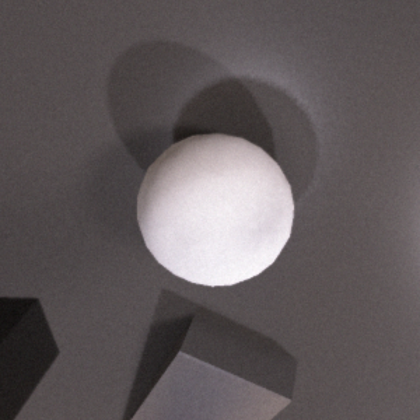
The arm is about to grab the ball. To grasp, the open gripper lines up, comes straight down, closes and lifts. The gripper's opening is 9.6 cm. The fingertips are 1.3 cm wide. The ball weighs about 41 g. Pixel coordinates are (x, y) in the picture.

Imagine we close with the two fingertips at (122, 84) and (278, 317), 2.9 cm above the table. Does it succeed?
Yes
